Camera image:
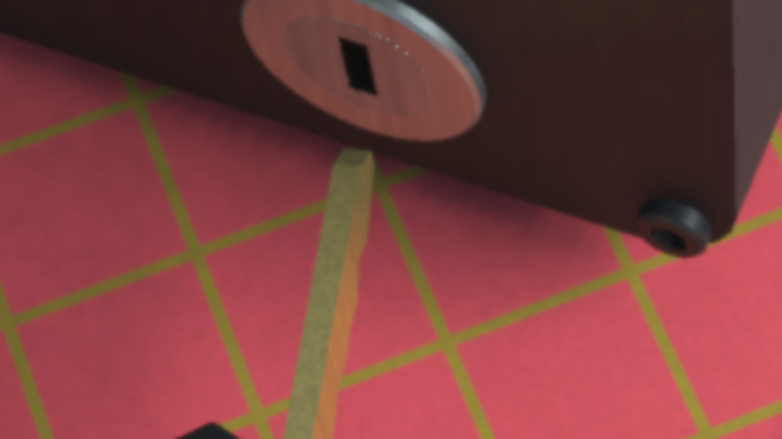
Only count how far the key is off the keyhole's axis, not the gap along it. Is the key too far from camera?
No

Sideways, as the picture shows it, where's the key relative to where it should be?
Too far right

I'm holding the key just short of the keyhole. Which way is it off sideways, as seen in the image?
Right.

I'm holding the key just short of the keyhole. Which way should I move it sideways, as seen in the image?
Left.

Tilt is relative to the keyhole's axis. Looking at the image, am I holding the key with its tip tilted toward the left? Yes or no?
Yes

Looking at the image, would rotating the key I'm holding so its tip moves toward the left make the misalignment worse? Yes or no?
Yes
